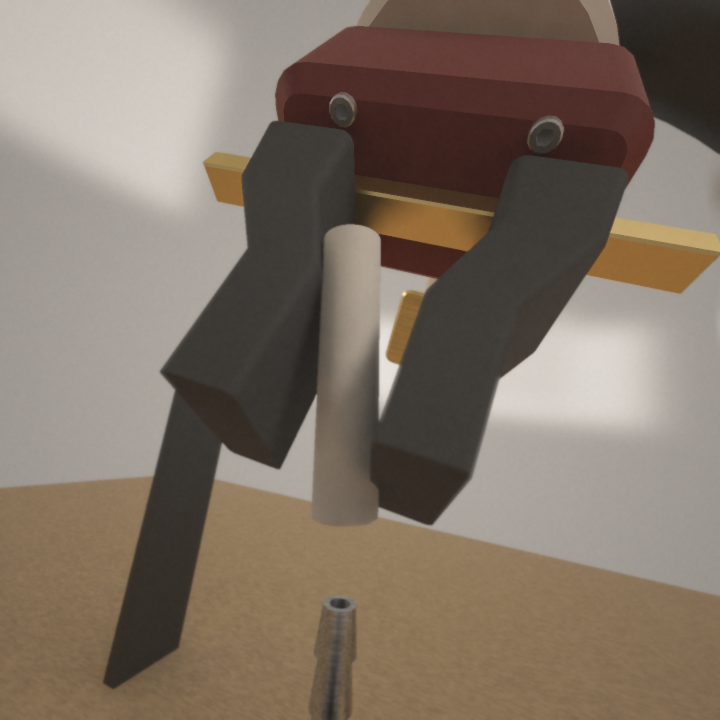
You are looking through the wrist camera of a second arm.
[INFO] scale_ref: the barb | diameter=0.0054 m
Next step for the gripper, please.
Swing the grasped tube's back end 4° to the right, pivoting on its leading end. Shift the grasped tube 0.0047 m away from the viewer. Then guide it straight on.
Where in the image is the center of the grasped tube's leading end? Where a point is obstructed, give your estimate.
(344, 518)
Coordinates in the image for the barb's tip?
(339, 603)
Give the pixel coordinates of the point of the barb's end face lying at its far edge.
(340, 595)
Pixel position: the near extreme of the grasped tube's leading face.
(343, 527)
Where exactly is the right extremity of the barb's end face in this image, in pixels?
(356, 604)
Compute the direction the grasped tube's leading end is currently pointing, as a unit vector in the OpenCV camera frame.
[-0.02, 0.98, -0.21]
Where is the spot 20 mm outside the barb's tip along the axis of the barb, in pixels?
(354, 440)
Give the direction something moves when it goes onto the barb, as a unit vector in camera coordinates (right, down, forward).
[-0.09, 0.97, -0.21]
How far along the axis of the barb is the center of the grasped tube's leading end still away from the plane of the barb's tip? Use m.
0.0110 m
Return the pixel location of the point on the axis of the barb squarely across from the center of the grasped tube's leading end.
(348, 510)
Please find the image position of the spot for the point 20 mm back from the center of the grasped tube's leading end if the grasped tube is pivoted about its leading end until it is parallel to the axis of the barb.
(359, 355)
